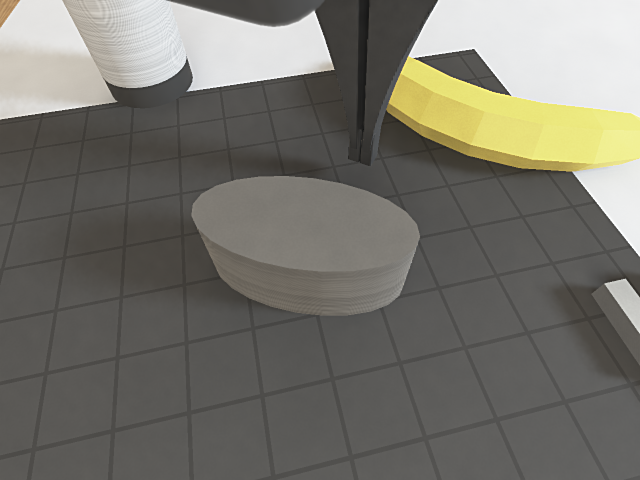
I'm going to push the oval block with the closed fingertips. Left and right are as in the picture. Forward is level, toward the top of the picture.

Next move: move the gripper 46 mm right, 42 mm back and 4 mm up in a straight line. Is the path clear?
Yes
